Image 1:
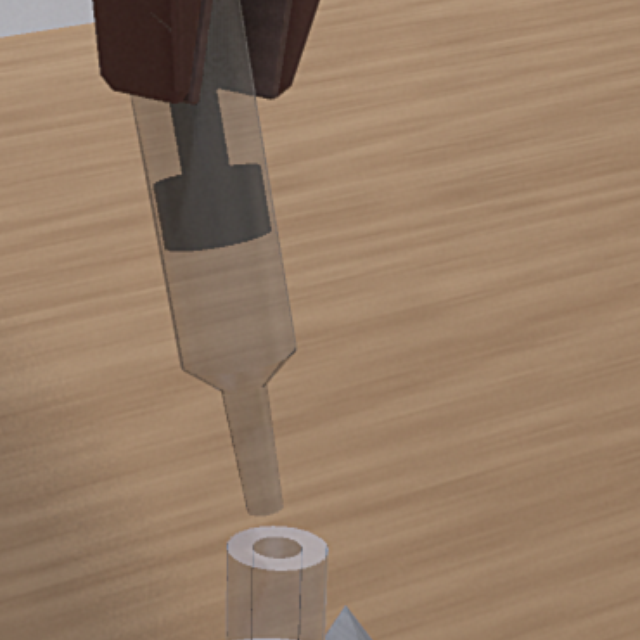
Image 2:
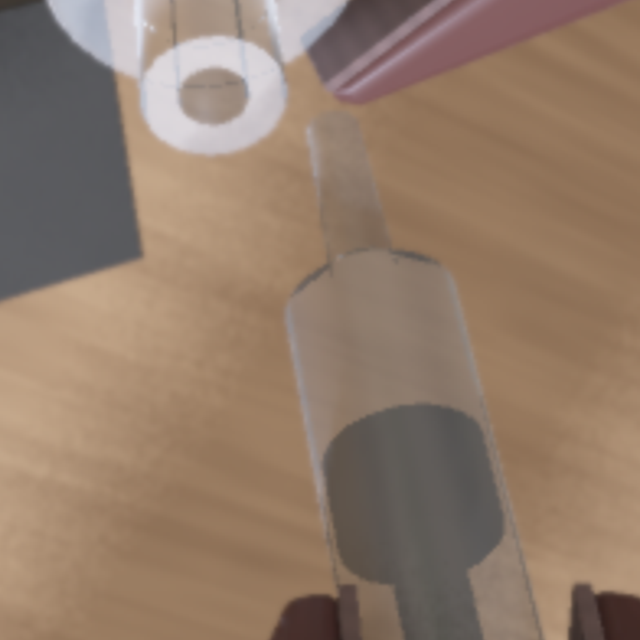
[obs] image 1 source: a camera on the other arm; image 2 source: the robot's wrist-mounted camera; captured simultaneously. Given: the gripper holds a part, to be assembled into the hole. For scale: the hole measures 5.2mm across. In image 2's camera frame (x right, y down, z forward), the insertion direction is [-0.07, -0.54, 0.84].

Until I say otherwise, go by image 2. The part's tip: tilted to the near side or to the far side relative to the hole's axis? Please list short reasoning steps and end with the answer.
If it were straight, the part would be seen about 38° from end-on
It's seen about 49° from end-on
Its rear end leans 49 - 38 = 11° to the far side, so its tip points to the near side
Final answer: Near side
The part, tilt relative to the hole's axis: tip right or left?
Left
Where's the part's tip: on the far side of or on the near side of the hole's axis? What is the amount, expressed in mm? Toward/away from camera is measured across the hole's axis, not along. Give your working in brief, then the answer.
Image 2: tip at (332, 127), hole at (213, 96)
Image 1: tip at (265, 508), hole at (277, 547)
Let g be the gap along the axis, d the offset away from image 2's camera, and s the offset to the right in image 2
s ≈ 8.1 mm
In image 2 it looks 3.0 mm out along the axis: 0.6 g + 0.8 d - 0.03 s = 3.0
In image 1 it looks 3.6 mm out along the axis: 0.9 g + 0.16 d - 0.4 s = 3.6
Solving: g = 7.9 mm, d = -1.9 mm
Final answer: 1.9 mm to the near side
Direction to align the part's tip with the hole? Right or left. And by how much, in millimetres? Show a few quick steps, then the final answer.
Tip at (332, 127), hole at (213, 96)
Gap along the axis ≈ 7.9 mm
Pushed straight in, it lands at (321, 60)
Its miss has a component of 111.8 px right
Scale that way ≈ 13.84 px/mm
Offset = 111.8 / 13.84 = 8.1 mm
Final answer: 8.1 mm left
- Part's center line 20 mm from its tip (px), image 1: (230, 311)
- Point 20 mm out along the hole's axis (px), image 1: (282, 365)
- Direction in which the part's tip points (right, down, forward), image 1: [0.18, 0.96, 0.22]
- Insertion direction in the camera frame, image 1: [0.00, 0.96, 0.26]
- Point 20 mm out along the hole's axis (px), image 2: (231, 279)
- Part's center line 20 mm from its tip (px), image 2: (383, 360)
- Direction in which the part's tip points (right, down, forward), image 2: [-0.13, -0.68, 0.73]
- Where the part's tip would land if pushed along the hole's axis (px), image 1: (263, 583)
